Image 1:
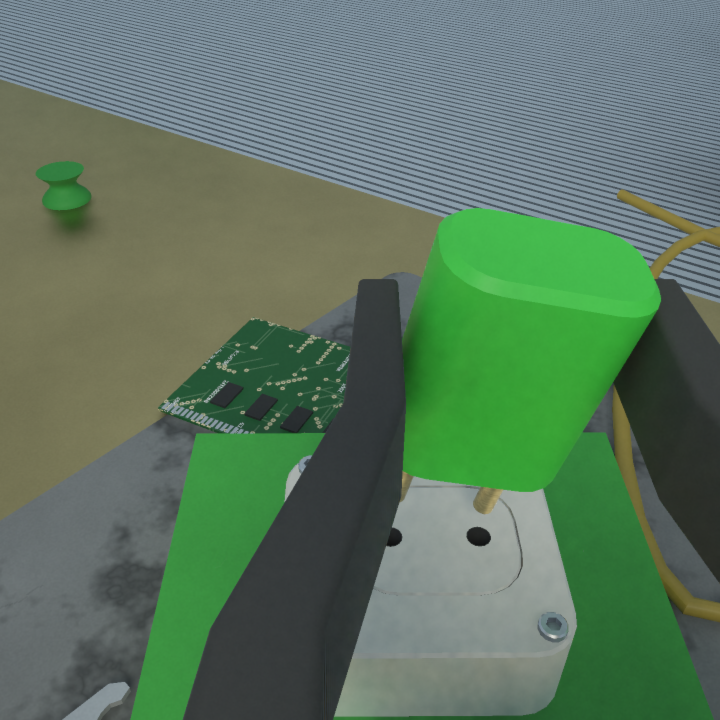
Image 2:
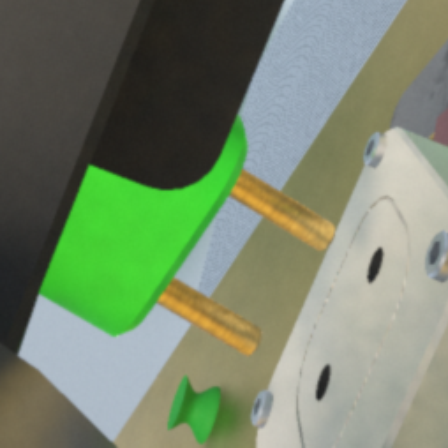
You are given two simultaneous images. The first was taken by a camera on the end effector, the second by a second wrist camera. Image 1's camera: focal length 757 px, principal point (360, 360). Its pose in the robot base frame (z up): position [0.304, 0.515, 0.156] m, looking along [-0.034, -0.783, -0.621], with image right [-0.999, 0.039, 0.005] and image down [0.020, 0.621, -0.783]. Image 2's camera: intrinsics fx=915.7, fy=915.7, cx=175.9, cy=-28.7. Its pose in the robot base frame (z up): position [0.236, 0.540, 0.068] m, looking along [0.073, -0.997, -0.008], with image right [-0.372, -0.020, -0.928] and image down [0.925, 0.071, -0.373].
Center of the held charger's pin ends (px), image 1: (438, 501)
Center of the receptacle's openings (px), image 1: (434, 536)
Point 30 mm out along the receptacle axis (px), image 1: (444, 435)
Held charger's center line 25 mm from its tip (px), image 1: (474, 423)
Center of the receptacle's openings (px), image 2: (348, 324)
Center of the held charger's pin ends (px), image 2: (291, 291)
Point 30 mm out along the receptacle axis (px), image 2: (154, 246)
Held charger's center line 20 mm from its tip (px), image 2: (176, 222)
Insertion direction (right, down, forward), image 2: [0.93, 0.37, 0.01]
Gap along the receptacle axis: 9 mm
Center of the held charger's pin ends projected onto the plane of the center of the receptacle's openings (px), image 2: (347, 313)
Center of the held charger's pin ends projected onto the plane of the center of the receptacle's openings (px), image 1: (435, 528)
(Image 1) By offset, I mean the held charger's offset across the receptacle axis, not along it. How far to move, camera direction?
2 mm toward the camera.
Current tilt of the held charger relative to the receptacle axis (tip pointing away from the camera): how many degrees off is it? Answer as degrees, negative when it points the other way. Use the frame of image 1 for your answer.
3
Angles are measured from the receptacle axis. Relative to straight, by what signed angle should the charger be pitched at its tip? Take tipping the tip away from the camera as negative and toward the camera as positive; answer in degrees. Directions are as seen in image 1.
+3°
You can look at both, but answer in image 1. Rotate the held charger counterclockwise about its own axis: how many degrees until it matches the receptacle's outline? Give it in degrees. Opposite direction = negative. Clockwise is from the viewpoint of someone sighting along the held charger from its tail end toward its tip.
0
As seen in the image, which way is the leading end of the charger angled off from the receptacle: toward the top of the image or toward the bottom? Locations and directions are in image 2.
bottom
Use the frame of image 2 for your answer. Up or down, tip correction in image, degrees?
Up 8°
